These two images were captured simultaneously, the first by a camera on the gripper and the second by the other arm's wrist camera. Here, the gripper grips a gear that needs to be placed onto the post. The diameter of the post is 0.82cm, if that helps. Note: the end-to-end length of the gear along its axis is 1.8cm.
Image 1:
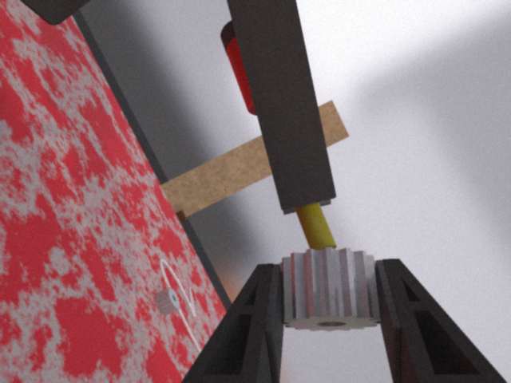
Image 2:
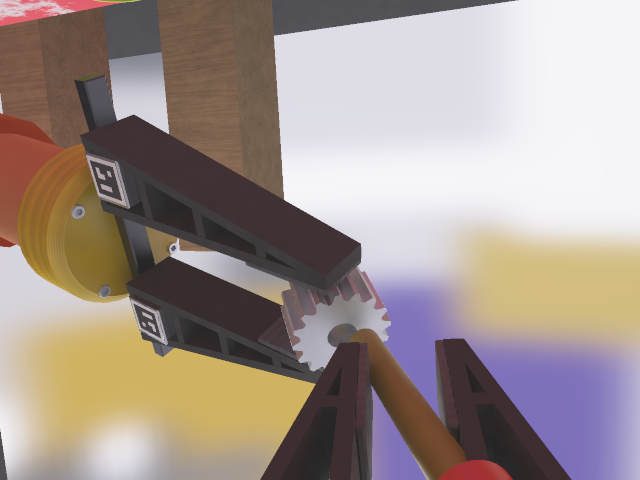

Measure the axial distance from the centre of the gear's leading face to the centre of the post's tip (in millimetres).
4.9 mm
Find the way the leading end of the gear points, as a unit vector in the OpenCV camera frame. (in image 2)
[0.24, 0.49, -0.84]
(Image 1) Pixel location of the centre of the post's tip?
x=324, y=250
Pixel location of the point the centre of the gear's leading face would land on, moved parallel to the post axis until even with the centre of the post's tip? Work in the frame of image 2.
x=346, y=343
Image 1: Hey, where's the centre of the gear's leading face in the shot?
x=326, y=261
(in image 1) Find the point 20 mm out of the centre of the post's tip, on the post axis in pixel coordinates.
x=349, y=312
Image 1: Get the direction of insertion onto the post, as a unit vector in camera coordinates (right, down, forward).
[-0.28, -0.84, 0.46]
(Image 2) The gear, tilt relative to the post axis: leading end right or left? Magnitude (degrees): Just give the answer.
Right, 3 degrees
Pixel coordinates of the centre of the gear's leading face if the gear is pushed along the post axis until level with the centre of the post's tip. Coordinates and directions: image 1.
x=321, y=247
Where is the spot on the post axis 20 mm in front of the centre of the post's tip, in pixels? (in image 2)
x=346, y=315
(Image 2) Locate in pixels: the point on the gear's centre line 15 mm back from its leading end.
x=328, y=302
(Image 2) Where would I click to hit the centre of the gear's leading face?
x=342, y=335
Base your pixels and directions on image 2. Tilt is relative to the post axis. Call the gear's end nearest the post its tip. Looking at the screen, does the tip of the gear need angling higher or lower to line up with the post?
Higher
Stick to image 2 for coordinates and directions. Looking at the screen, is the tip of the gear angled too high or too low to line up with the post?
Too low
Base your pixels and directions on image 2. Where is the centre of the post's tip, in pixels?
x=364, y=342
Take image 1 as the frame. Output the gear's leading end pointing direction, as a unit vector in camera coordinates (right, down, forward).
[0.01, -0.89, 0.45]
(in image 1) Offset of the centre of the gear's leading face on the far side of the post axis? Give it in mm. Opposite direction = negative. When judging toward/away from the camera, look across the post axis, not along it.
-4.9
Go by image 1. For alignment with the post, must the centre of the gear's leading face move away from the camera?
Yes
